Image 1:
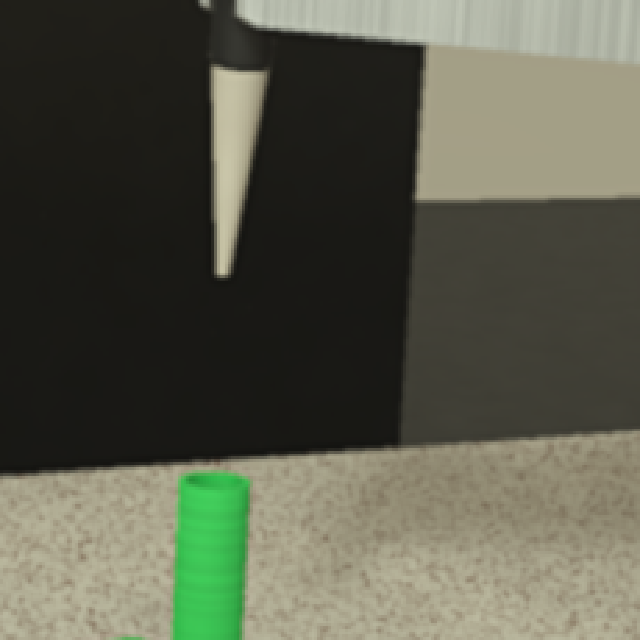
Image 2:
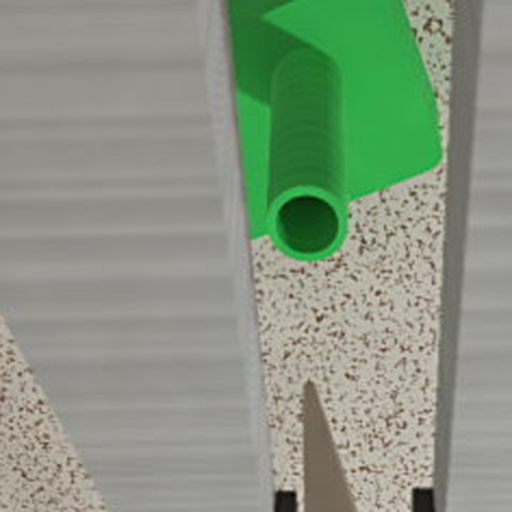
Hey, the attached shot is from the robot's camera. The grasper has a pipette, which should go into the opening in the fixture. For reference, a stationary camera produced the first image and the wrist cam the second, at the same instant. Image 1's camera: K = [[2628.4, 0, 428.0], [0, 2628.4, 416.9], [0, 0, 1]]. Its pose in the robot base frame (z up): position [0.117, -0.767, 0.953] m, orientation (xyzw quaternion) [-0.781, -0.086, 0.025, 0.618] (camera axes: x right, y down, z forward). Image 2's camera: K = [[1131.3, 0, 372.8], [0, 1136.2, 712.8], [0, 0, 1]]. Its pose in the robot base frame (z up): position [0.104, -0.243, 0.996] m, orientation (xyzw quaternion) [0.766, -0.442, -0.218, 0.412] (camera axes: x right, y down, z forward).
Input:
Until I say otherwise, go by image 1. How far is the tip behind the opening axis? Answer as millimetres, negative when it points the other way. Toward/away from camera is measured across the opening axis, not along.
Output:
-0.5
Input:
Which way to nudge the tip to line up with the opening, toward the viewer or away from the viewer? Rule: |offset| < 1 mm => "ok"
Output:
ok
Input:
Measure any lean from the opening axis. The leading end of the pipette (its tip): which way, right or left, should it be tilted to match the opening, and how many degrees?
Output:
Right, 2°
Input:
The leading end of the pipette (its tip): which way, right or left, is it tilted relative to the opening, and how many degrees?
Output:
Left, 2°
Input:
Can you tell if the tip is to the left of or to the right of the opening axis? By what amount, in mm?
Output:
left, 0.4 mm
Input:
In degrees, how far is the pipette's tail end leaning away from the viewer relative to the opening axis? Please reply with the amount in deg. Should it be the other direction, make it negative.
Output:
-6
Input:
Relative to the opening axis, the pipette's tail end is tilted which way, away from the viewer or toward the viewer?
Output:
toward
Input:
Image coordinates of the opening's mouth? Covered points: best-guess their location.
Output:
(214, 480)
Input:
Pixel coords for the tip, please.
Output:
(222, 274)
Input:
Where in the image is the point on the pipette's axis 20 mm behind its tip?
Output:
(231, 170)
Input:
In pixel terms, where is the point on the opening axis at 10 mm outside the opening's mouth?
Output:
(217, 429)
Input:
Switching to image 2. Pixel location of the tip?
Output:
(309, 386)
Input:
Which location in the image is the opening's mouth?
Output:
(307, 225)
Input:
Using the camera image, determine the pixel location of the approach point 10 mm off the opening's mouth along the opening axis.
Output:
(307, 261)
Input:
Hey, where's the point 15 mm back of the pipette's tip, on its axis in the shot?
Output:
(321, 456)
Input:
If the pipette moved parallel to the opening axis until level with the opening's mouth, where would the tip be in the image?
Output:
(309, 228)
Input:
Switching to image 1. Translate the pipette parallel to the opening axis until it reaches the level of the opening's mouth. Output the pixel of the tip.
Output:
(212, 481)
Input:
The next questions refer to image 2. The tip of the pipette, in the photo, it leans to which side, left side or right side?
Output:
left
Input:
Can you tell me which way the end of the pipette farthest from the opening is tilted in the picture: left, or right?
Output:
Right
